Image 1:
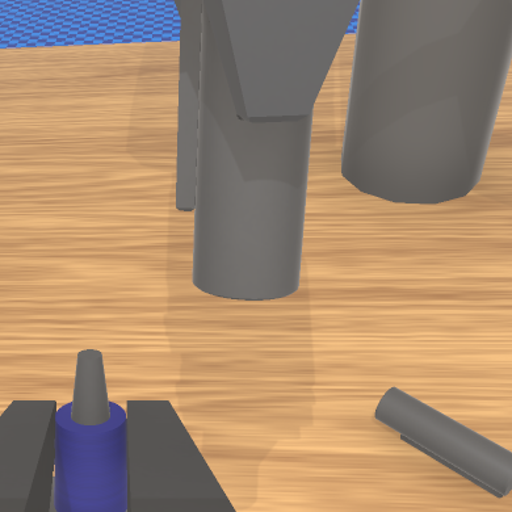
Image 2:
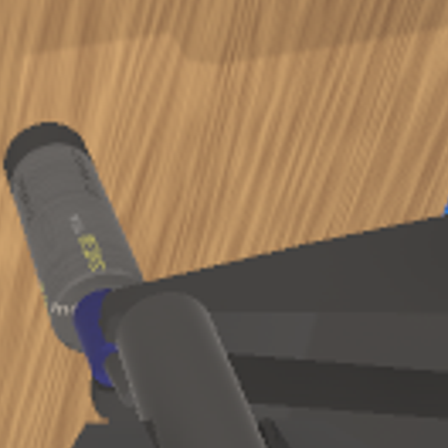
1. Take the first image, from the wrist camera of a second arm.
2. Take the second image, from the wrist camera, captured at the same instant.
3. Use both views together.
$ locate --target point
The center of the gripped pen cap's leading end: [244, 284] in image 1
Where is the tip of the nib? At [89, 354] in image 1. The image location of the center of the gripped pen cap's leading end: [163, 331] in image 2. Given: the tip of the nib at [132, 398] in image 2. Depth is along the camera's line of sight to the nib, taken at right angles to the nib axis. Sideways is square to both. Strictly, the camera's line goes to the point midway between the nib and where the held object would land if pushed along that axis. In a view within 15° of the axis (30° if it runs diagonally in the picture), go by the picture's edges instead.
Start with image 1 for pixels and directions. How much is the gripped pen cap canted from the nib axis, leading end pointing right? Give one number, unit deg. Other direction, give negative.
0
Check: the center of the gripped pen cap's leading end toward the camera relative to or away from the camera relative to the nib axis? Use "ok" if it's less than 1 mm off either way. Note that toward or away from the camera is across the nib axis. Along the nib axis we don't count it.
away
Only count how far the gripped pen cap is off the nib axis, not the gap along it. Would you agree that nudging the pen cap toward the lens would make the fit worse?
No
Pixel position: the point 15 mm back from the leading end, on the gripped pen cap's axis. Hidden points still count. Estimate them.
[251, 171]
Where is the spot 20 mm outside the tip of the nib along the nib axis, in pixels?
[87, 211]
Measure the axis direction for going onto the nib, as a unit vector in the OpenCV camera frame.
[0.00, 0.94, 0.33]
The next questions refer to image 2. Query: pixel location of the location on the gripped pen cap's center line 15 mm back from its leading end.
[187, 397]
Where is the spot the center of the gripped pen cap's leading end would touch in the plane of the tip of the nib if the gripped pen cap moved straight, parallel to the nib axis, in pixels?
[146, 292]
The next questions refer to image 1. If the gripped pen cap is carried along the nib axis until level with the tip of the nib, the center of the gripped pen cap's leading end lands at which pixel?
[240, 352]
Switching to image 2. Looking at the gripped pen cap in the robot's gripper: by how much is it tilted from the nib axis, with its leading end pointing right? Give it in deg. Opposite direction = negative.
1
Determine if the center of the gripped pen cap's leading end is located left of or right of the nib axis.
right
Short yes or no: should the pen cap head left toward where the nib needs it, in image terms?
Yes
